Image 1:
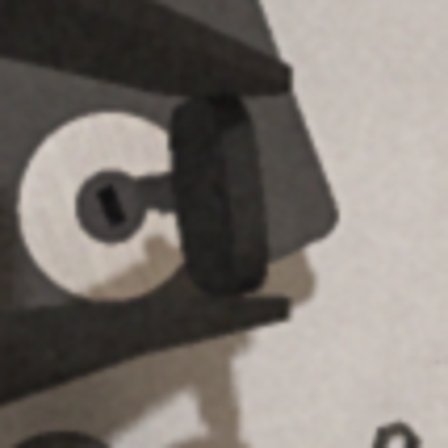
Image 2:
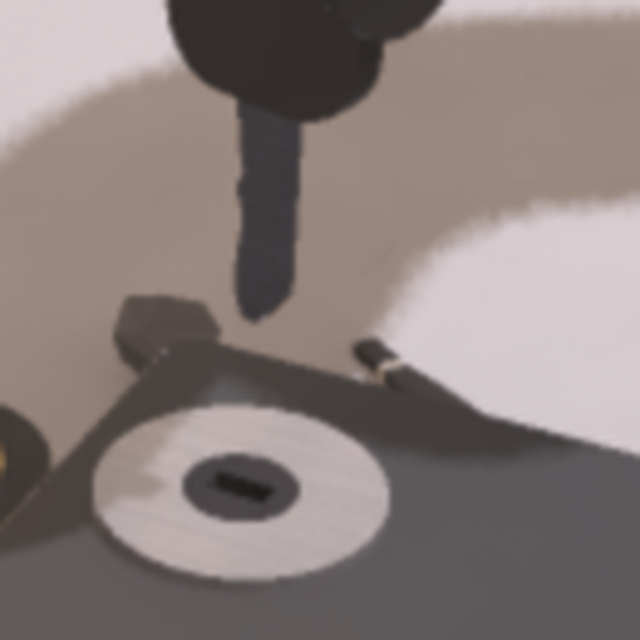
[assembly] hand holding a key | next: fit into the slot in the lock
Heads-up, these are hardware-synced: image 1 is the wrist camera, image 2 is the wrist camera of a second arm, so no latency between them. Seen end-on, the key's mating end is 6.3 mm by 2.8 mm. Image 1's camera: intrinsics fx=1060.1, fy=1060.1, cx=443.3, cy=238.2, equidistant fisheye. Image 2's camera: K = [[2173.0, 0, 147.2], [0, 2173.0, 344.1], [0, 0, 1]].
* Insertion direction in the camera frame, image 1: [-0.50, -0.03, 0.87]
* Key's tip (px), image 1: [144, 196]
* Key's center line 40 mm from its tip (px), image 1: [231, 195]
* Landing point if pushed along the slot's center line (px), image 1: [113, 197]
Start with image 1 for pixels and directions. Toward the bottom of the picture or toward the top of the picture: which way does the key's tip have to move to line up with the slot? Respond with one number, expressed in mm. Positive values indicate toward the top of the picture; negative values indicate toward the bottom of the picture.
-1.6
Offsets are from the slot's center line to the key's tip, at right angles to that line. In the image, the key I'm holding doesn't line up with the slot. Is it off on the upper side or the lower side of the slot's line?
upper
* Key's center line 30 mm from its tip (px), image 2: [271, 29]
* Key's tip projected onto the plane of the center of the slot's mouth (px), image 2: [248, 495]
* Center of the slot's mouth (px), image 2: [240, 487]
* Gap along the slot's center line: 21.5 mm
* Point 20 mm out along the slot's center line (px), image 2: [248, 321]
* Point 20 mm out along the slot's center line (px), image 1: [139, 207]
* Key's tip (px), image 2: [257, 315]
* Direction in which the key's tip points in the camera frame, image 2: [-0.02, 0.85, 0.52]
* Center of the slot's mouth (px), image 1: [111, 206]
